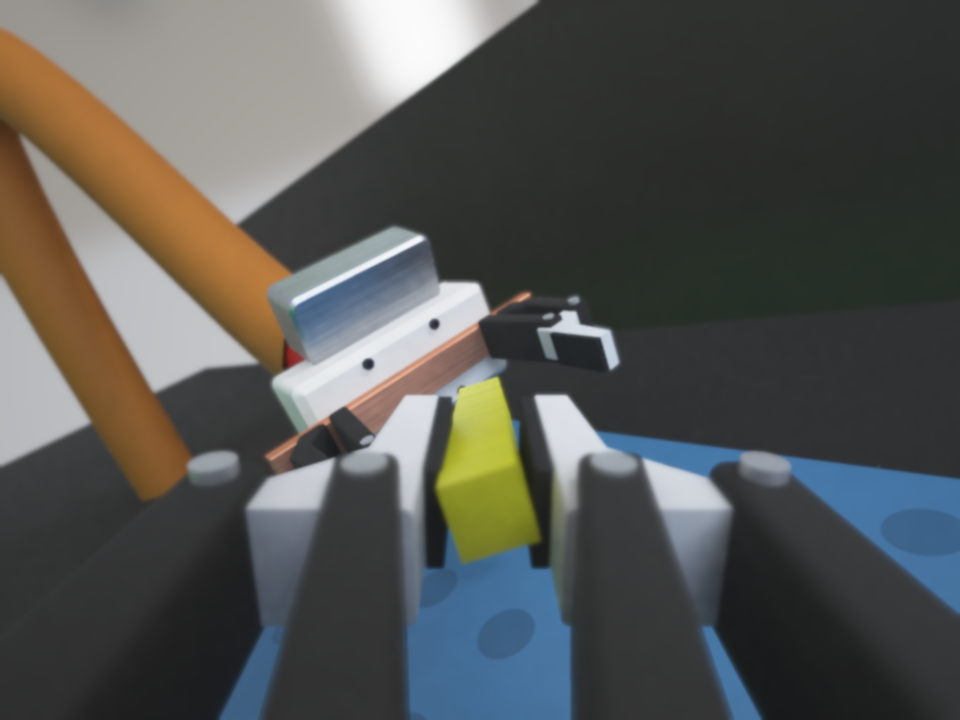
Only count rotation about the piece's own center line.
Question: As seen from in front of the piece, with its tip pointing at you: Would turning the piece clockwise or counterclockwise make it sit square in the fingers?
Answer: counterclockwise
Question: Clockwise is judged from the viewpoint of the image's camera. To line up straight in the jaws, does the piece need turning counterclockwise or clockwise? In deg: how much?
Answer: clockwise, 17.7°
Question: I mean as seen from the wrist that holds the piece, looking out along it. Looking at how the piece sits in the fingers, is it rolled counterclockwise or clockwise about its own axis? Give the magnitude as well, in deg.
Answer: counterclockwise, 17.7°
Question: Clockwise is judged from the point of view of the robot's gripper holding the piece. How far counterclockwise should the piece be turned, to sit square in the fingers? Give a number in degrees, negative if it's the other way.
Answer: -17.7
